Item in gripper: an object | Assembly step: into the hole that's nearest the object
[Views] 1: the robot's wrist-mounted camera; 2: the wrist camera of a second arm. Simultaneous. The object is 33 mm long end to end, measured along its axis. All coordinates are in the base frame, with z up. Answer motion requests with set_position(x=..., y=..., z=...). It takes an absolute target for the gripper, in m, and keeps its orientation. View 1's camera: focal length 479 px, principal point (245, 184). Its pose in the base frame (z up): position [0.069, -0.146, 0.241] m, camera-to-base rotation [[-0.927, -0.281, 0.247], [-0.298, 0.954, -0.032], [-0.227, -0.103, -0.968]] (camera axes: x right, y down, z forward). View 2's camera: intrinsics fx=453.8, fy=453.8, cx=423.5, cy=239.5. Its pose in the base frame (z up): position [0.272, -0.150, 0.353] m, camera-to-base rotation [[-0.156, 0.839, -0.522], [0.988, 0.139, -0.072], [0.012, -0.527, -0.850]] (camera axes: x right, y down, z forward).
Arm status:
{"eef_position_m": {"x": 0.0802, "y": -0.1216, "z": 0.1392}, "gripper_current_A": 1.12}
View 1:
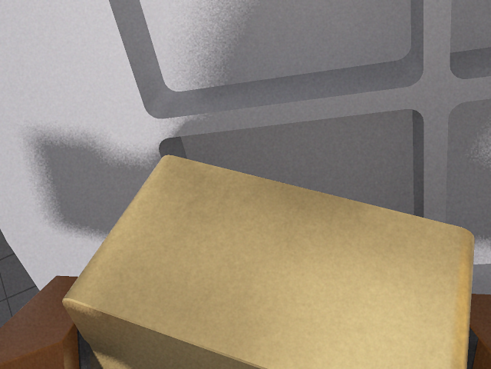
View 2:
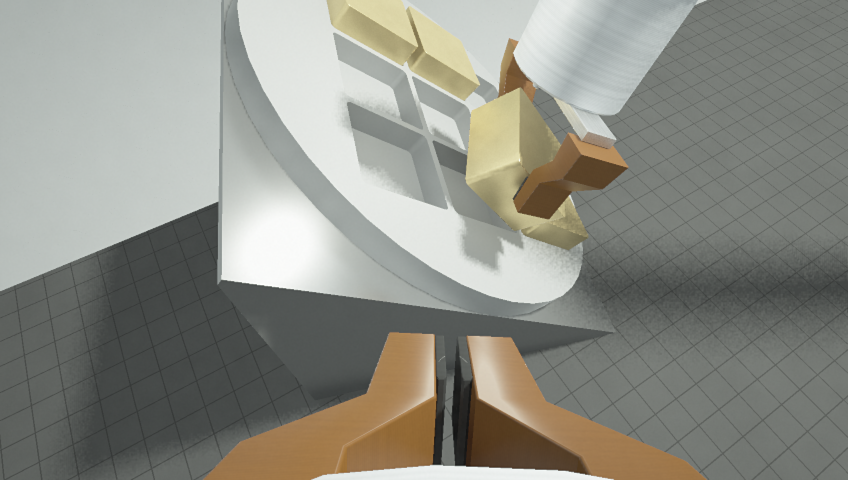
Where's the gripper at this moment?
{"x": 0.0802, "y": -0.1216, "z": 0.1392}
